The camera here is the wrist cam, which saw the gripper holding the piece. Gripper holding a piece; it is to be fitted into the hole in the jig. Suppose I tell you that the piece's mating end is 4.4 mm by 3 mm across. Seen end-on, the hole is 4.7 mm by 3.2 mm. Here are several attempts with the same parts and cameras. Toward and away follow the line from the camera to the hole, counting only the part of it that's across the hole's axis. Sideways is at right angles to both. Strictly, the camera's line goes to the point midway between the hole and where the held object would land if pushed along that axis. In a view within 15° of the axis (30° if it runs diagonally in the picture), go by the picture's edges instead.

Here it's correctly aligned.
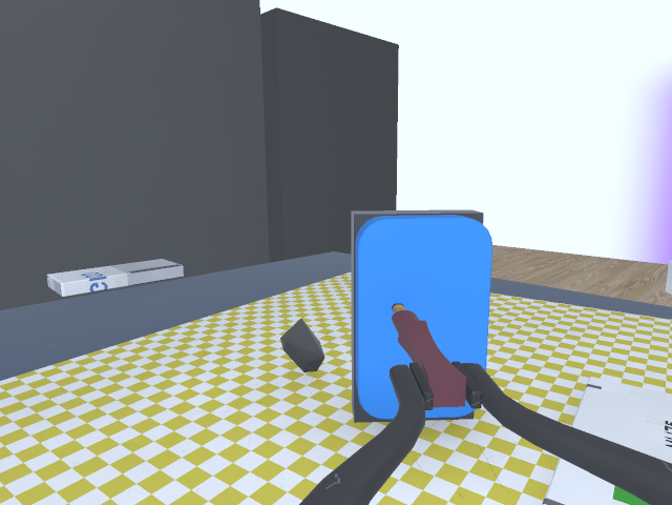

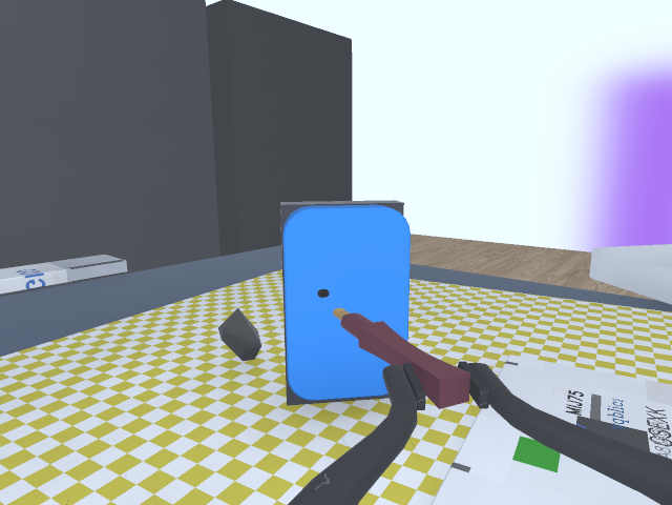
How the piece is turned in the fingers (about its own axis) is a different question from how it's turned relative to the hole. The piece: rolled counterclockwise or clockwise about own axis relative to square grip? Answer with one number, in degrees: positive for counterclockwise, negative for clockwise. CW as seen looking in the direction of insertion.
0
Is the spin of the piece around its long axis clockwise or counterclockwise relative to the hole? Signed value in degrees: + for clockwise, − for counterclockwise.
0
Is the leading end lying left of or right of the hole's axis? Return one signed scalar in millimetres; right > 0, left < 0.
2.7
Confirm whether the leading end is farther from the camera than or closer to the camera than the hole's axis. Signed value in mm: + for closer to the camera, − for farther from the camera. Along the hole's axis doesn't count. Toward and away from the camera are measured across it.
-3.9

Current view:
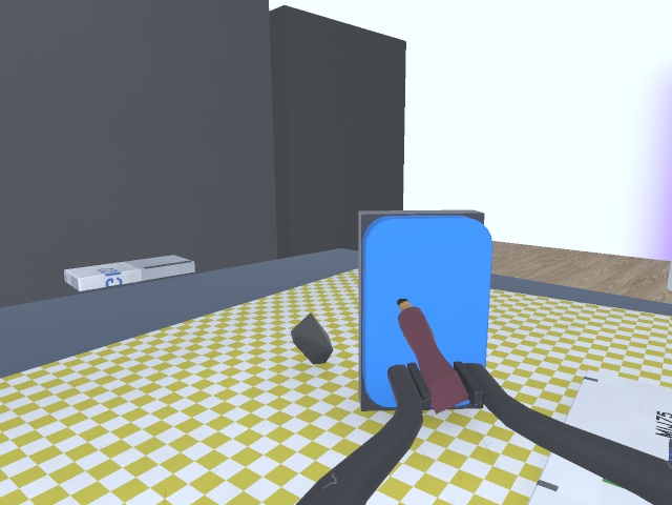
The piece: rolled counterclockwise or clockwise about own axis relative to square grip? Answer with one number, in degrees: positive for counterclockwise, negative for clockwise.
26
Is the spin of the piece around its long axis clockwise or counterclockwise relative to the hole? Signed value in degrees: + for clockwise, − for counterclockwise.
-26
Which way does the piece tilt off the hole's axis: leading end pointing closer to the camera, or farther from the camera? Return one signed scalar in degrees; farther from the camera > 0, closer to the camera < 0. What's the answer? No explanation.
0
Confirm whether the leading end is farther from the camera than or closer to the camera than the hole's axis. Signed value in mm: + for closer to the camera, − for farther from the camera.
2.6

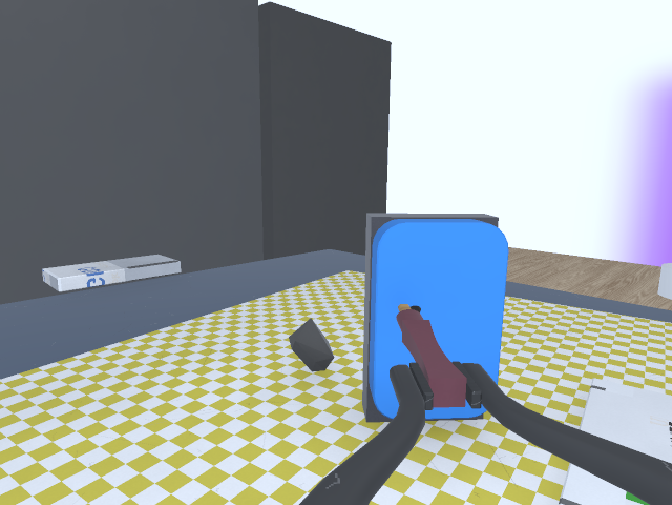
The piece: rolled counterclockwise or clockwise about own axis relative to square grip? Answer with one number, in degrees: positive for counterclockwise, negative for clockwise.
0
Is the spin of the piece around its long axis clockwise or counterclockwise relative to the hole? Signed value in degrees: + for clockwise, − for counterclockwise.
-1
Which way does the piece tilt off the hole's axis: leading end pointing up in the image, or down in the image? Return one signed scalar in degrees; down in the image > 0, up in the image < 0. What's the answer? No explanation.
0
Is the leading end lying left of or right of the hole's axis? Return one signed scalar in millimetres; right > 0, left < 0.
-4.9
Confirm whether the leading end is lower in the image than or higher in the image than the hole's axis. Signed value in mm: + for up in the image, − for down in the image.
1.9

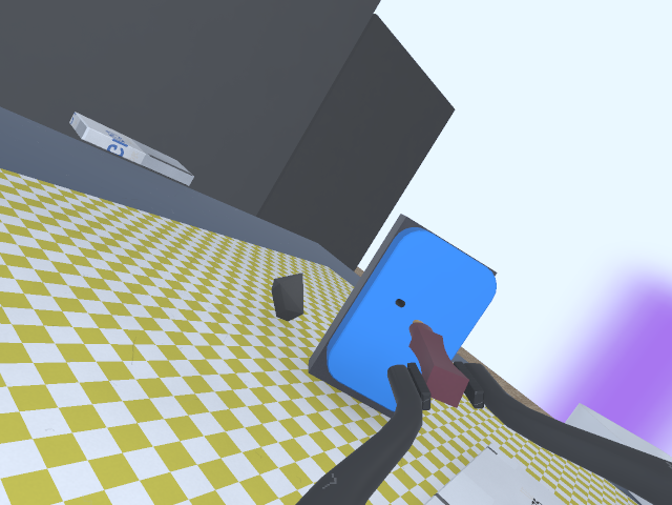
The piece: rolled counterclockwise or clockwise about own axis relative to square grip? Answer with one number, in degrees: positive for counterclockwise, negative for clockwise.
-22
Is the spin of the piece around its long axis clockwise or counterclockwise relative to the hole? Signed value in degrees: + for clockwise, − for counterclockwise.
-10
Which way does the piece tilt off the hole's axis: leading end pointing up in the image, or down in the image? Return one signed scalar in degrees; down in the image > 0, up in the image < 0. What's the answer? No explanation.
6
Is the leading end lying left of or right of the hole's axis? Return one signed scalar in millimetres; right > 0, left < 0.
1.2
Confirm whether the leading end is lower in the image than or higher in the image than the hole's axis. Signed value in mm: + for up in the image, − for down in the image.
1.0

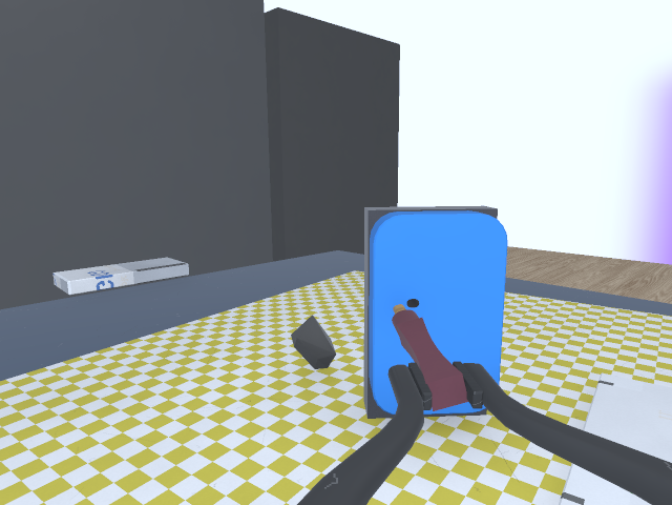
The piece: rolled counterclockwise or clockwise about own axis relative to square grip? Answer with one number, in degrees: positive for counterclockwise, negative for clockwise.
15
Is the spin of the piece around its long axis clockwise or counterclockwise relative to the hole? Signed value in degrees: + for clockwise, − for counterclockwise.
-15
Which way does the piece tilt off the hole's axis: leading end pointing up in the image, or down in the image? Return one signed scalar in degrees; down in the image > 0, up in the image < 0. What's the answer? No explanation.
0
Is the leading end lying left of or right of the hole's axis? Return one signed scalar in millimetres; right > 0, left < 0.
-5.7
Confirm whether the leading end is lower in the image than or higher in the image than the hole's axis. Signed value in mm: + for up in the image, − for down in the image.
-1.6

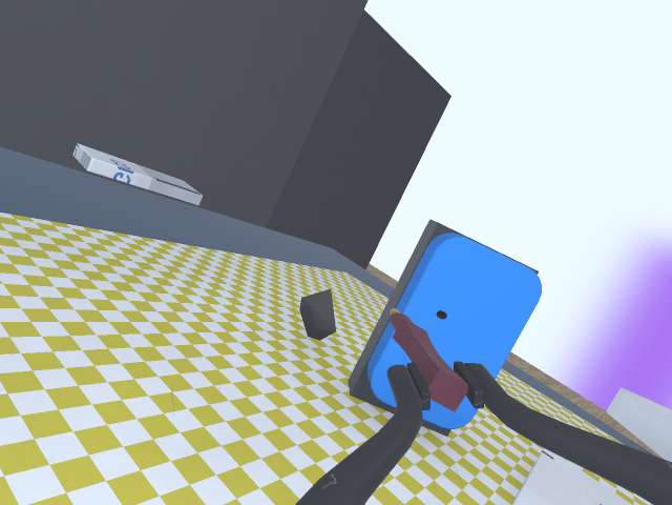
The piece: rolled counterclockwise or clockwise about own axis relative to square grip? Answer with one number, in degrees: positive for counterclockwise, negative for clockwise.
-31
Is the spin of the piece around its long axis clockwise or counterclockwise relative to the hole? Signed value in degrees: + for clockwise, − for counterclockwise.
5
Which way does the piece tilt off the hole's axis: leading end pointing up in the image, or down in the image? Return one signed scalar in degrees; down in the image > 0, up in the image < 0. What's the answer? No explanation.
2
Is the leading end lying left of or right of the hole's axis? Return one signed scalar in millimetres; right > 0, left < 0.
-23.3
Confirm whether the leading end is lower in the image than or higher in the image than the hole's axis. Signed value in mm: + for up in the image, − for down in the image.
7.2
